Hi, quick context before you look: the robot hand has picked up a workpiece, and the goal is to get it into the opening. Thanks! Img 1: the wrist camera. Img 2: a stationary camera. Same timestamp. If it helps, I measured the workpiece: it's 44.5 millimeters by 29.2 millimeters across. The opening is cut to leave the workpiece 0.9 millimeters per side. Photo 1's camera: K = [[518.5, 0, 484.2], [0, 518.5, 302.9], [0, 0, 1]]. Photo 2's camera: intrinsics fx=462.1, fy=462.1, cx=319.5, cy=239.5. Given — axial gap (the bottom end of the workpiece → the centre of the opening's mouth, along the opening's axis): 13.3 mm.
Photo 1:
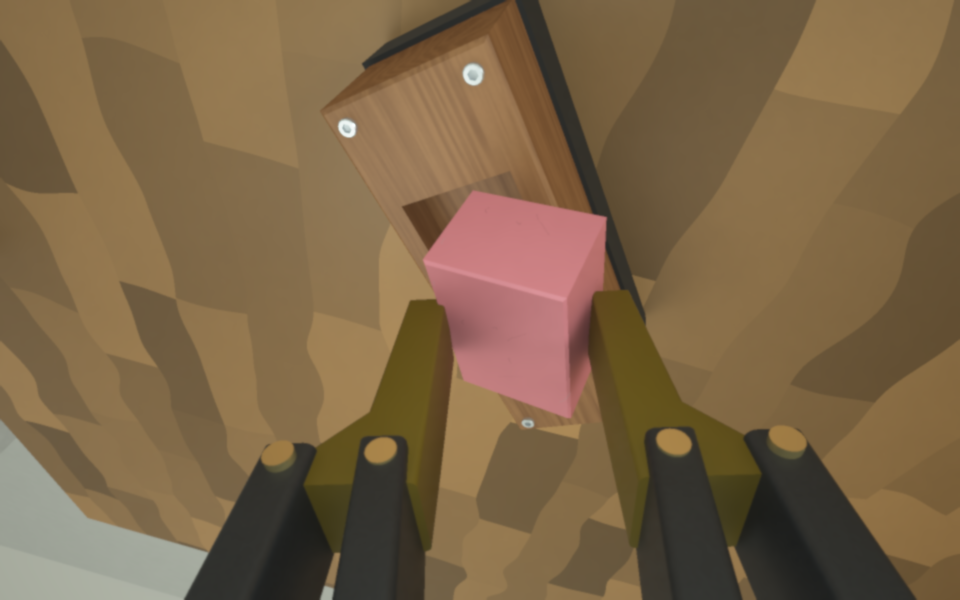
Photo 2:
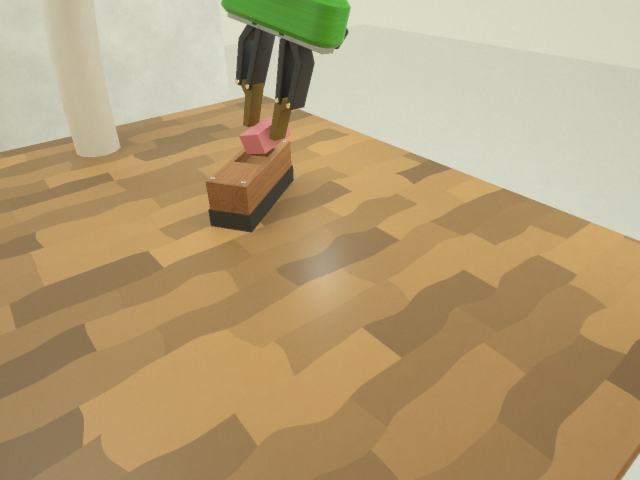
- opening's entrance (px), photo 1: (491, 262)
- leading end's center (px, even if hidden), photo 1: (543, 274)
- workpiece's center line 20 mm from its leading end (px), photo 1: (508, 339)
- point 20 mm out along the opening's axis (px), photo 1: (475, 311)
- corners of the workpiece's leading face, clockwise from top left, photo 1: (476, 191), (604, 216), (598, 344), (500, 315)
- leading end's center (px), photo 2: (269, 144)
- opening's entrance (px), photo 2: (255, 154)
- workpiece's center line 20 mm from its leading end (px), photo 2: (262, 127)
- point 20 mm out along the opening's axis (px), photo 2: (253, 137)
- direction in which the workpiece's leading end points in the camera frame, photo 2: [0.33, 0.80, 0.50]
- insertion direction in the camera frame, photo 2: [0.02, 0.84, 0.55]
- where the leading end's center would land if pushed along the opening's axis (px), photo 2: (270, 156)
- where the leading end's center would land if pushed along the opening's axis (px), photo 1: (549, 242)
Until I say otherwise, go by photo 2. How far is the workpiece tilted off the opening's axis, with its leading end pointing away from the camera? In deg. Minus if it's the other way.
-4.1
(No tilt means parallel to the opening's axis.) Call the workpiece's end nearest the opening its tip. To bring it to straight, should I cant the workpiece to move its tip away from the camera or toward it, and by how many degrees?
Tip away from the camera, 4.1°
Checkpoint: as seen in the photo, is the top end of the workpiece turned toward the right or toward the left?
left
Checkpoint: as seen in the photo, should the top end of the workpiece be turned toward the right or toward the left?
right
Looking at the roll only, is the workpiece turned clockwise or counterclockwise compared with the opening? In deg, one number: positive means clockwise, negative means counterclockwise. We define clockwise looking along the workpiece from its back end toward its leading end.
+19.8
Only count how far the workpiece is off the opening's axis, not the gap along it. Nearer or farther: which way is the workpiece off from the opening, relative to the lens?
Nearer
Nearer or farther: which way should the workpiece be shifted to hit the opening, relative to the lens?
Farther
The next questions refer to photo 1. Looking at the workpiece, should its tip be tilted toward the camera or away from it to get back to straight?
away
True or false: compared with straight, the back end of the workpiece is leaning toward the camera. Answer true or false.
false
